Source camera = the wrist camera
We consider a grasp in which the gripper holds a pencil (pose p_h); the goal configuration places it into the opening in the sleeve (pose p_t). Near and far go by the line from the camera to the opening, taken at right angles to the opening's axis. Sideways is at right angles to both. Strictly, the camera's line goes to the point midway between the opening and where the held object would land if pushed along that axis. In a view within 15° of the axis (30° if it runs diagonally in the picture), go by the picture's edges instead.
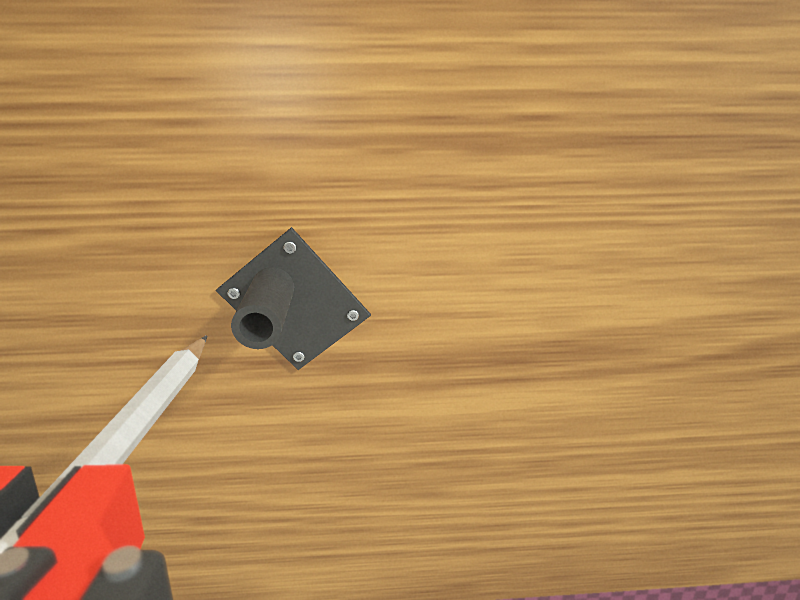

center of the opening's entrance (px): x=256, y=327
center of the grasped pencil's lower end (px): x=206, y=336
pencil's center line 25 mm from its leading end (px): x=176, y=371
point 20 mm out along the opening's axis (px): x=244, y=356
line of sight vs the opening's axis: 28°
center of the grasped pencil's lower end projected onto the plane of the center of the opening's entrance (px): x=213, y=324
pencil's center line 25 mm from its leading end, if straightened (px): x=182, y=376
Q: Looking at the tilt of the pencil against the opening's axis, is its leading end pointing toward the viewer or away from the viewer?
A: away
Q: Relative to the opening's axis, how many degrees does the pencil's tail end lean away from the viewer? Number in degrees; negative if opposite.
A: -2
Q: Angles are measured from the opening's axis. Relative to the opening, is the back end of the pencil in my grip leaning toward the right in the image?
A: No
